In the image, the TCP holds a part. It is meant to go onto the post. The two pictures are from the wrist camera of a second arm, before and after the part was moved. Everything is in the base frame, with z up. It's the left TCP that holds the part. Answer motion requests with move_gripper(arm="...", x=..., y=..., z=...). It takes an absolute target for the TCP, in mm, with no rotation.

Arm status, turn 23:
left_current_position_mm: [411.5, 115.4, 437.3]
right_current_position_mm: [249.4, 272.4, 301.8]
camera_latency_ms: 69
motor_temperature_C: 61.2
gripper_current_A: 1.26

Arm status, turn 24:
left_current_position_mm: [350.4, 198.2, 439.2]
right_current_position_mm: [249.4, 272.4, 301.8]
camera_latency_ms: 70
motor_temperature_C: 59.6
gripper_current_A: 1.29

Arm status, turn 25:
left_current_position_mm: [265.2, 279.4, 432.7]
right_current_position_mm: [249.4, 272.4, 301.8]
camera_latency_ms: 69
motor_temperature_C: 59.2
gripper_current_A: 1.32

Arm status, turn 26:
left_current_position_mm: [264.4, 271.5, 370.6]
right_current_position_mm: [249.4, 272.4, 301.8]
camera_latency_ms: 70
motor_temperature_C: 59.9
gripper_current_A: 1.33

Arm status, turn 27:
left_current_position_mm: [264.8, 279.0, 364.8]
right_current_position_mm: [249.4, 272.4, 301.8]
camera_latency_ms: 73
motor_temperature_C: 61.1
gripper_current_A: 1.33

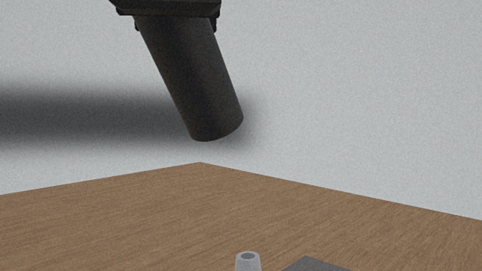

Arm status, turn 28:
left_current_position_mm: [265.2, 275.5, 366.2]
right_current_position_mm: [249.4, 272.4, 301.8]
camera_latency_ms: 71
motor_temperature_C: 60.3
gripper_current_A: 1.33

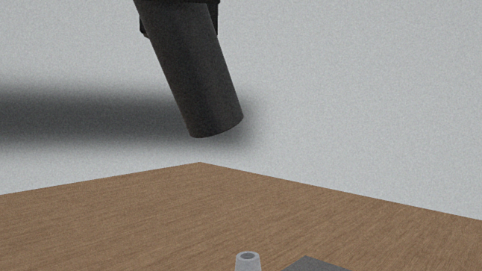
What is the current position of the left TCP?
[265.2, 275.5, 366.2]

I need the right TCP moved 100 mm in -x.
move_gripper(arm="right", x=149.4, y=272.4, z=301.8)

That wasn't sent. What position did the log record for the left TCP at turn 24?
[350.4, 198.2, 439.2]

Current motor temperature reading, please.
60.3 C
